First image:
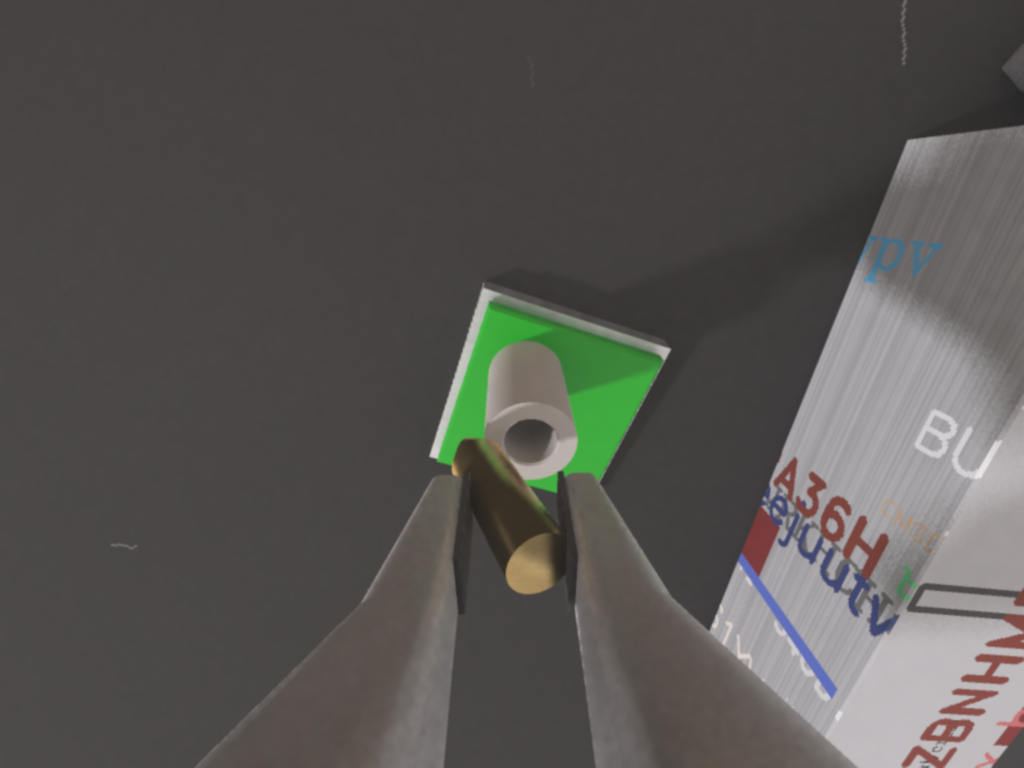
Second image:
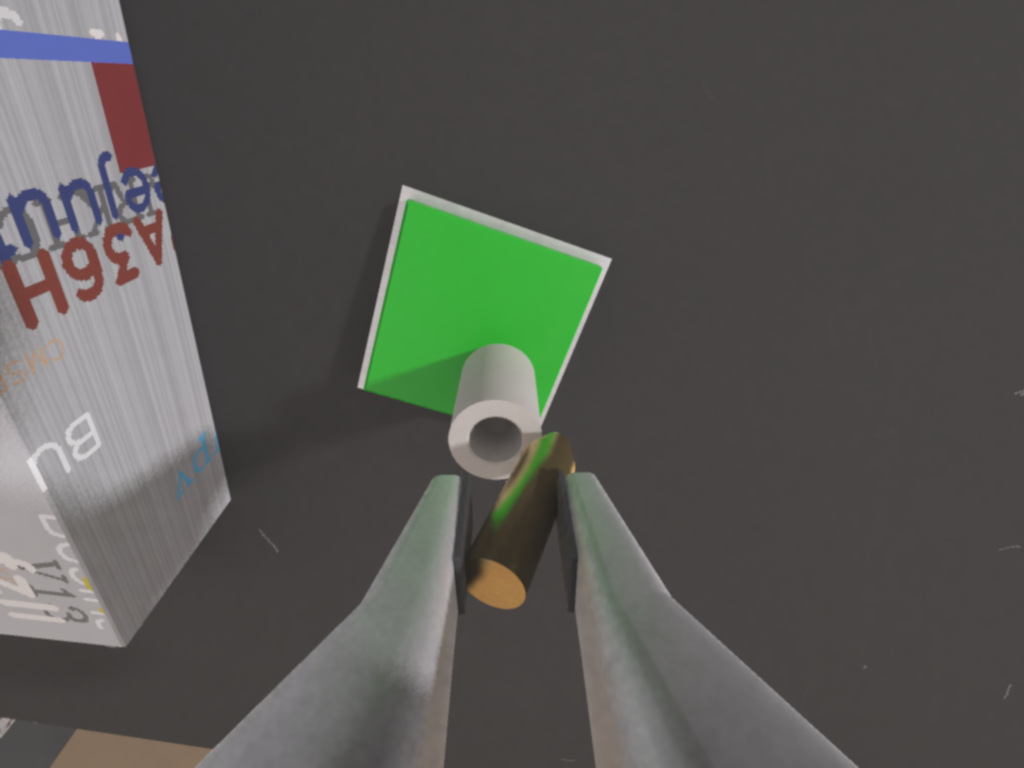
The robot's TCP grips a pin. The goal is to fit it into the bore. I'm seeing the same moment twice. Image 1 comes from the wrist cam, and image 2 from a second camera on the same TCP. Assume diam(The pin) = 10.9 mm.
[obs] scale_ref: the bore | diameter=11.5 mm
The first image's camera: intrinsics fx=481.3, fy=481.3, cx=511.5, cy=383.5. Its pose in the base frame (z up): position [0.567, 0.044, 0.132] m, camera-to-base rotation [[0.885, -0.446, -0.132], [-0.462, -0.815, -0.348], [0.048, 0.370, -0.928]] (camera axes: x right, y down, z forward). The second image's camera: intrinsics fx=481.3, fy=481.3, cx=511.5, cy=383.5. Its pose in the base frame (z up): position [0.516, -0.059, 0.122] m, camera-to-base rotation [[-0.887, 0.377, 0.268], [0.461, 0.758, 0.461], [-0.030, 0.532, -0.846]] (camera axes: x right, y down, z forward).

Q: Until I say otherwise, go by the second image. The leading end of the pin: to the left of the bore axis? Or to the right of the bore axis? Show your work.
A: Tip at [557, 442], bore at [495, 441]
Gap along the axis ≈ 1.1 mm
Pushed straight in, it lands at [557, 439]
Its miss has a component of 61.6 px right
Scale that way ≈ 4.68 px/mm
Offset = 61.6 / 4.68 = 13.2 mm
So: Right
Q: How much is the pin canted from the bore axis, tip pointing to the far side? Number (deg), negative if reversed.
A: -4
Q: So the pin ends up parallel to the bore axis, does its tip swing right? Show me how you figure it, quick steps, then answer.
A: Tip at [557, 442]
30 mm back along its center line: [507, 550]
If it were straight, that would be at [575, 547]
The difference has a component of 68.3 px left
At about 6.3 px/mm, that's 68.3 / 6.3 = 10.8 mm
Its back end leans asin(10.8 / 30) = 21° that way, so its tip points right
So: No
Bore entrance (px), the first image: [530, 442]
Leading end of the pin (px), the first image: [468, 447]
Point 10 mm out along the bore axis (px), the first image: [532, 472]
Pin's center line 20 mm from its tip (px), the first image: [501, 500]
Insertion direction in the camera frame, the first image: [-0.01, -0.47, 0.88]
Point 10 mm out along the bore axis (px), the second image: [494, 469]
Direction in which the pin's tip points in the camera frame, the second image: [0.35, -0.49, 0.80]
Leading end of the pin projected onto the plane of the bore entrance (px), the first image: [469, 444]
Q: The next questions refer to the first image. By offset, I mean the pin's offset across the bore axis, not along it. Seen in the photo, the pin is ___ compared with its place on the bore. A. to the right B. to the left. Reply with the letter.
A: B
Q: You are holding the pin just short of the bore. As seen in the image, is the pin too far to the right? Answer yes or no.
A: No
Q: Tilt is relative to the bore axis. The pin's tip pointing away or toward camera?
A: away
